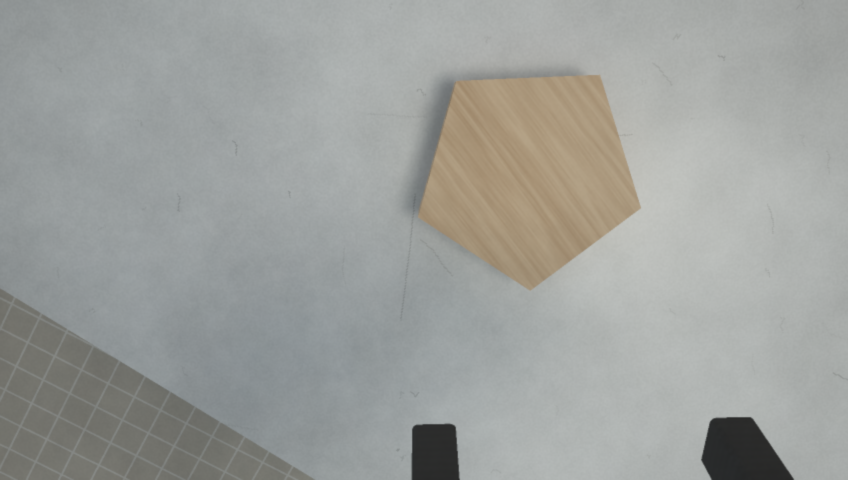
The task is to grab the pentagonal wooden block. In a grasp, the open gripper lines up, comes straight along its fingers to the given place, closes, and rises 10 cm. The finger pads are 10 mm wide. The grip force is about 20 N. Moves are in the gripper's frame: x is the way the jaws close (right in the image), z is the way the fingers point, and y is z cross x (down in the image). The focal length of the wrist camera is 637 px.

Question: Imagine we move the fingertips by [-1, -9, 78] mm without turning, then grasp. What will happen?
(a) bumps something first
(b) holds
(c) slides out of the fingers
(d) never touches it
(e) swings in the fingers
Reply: a

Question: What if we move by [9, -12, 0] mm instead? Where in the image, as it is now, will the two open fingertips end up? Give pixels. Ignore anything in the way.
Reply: [500, 398] and [759, 392]
